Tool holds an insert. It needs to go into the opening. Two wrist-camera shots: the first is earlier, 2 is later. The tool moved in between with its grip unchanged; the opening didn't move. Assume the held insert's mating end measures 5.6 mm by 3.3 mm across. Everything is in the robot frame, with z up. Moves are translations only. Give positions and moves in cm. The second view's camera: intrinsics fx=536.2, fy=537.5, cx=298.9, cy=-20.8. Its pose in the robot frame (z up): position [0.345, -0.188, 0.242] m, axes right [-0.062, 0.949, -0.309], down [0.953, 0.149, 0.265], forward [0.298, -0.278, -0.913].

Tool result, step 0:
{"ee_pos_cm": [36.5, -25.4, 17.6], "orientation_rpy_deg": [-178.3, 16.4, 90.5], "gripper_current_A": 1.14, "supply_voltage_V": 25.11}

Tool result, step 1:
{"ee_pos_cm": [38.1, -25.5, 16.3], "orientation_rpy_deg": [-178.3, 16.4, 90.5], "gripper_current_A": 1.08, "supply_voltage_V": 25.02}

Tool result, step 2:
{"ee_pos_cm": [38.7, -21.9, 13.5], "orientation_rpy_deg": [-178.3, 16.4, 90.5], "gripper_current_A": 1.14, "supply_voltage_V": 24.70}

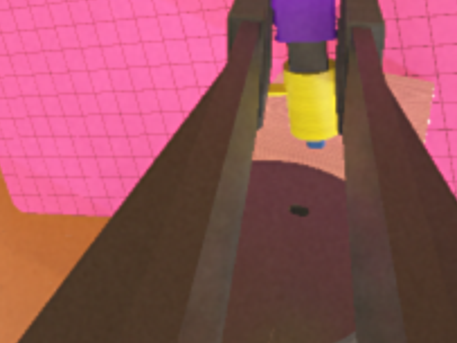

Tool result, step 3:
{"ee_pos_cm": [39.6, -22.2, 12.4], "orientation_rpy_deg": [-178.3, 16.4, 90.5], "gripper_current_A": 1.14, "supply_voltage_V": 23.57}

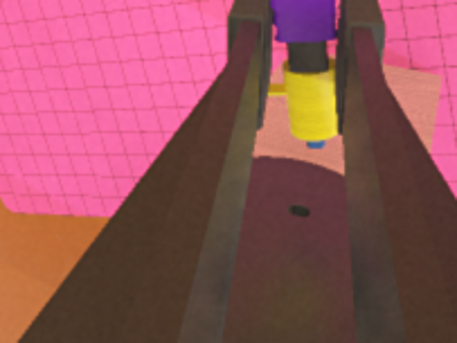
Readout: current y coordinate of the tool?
-22.2
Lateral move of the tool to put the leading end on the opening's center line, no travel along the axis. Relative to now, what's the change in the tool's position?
[0.0, -0.2, 0.6]
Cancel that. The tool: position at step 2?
[38.7, -21.9, 13.5]
